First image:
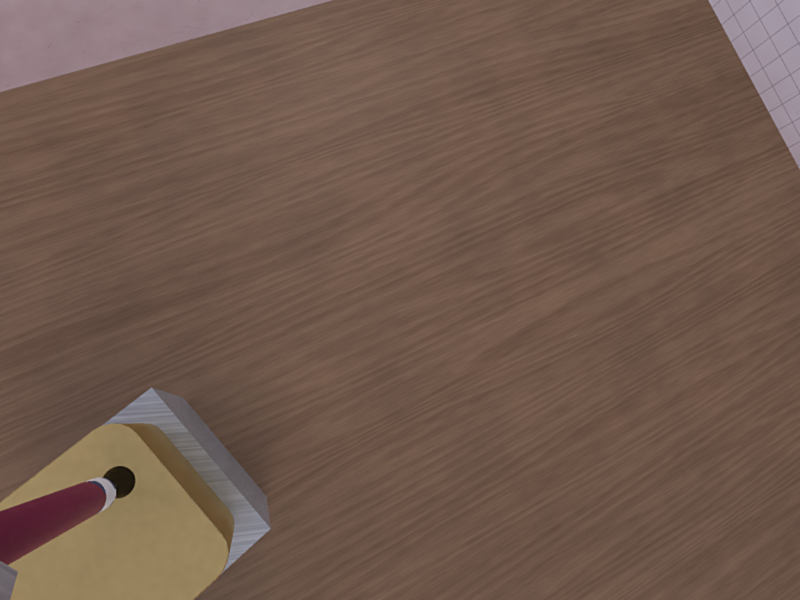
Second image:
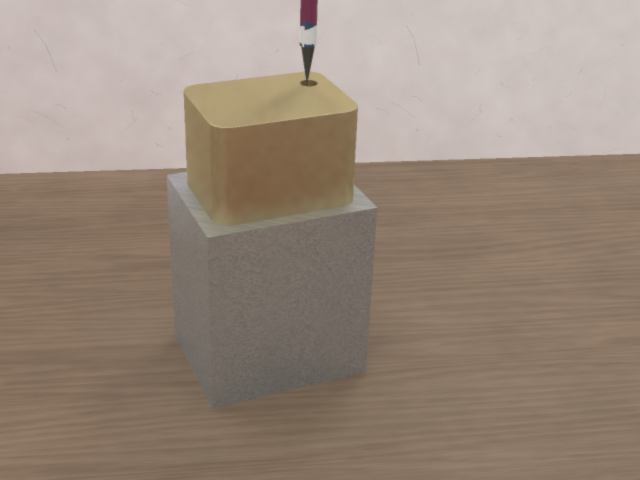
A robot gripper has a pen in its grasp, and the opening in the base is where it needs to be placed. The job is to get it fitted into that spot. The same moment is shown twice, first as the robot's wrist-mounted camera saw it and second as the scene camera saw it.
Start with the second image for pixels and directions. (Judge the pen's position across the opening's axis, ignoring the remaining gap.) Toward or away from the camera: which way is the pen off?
Toward the camera
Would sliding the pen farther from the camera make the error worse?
No
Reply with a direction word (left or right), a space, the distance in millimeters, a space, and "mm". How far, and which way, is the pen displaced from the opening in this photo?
left 0.8 mm
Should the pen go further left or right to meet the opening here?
right
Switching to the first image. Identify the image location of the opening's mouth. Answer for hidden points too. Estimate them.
(118, 482)
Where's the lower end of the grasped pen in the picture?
(115, 486)
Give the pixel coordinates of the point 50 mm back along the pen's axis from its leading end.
(51, 515)
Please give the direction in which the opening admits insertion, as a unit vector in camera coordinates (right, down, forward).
[-0.23, 0.18, 0.96]
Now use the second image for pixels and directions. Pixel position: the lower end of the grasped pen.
(307, 81)
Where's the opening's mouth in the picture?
(308, 83)
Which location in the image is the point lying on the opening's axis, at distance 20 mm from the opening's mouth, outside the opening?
(309, 40)
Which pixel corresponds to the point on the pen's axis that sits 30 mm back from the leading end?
(308, 15)
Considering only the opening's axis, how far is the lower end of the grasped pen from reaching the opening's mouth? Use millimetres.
1.1 mm
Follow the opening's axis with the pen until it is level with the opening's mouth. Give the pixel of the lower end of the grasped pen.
(306, 83)
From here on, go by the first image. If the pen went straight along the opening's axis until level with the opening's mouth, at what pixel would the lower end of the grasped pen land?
(116, 486)
